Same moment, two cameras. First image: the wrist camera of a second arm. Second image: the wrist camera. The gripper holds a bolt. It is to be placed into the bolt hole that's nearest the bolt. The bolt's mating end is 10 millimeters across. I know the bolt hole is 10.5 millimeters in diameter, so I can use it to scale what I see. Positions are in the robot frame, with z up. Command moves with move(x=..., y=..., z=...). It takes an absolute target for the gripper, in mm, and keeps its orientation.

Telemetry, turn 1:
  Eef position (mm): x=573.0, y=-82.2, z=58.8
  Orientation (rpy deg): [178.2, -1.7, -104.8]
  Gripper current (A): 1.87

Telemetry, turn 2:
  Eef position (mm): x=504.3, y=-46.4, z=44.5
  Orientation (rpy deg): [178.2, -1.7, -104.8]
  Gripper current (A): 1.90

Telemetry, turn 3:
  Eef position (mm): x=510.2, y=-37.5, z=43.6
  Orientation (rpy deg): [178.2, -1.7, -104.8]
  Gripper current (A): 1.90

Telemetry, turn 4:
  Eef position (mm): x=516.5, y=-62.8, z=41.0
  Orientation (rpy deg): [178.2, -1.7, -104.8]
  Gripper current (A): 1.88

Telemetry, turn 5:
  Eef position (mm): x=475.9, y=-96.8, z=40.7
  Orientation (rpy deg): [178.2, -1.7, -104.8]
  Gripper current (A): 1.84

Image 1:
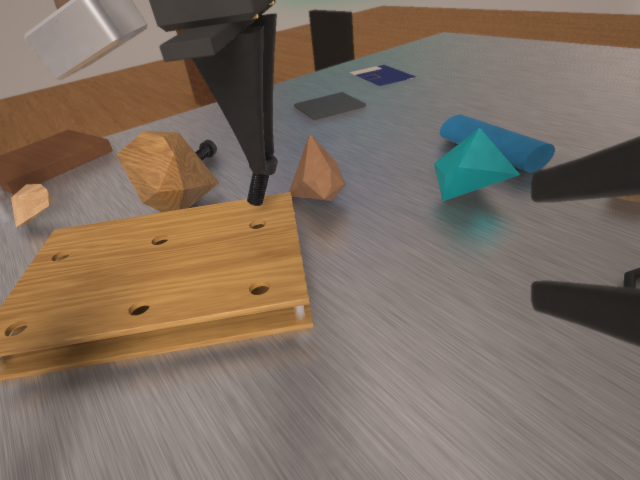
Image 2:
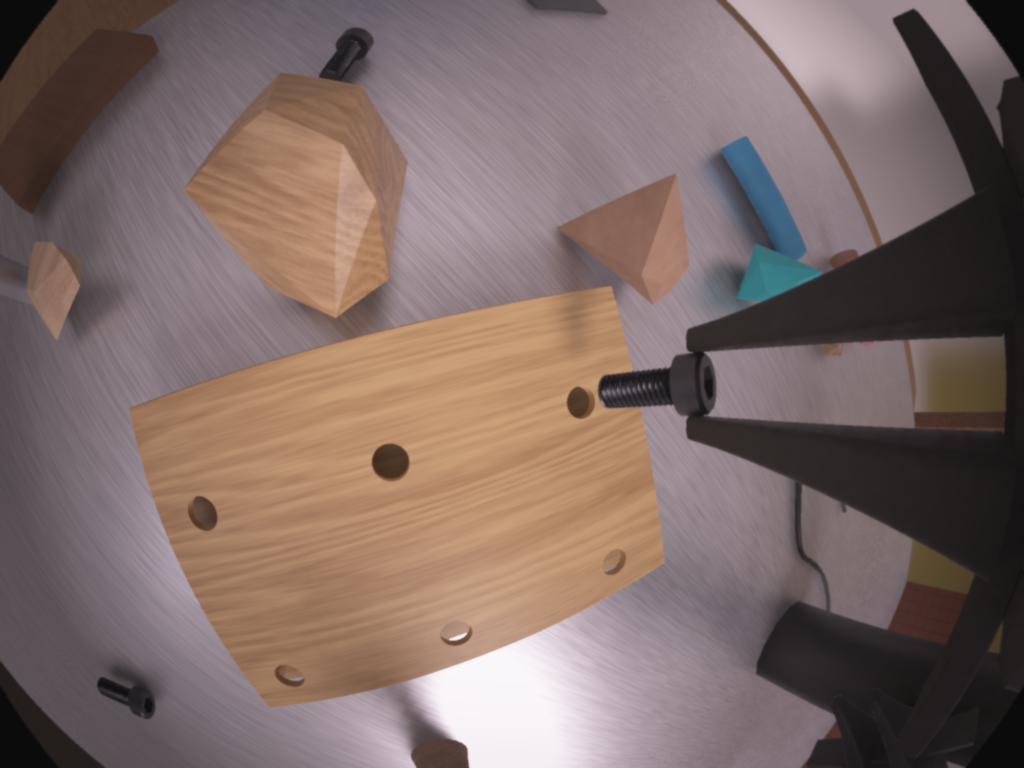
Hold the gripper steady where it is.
move(x=475.9, y=-96.8, z=40.7)
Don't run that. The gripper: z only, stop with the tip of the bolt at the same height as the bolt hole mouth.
move(x=475.9, y=-96.8, z=26.7)
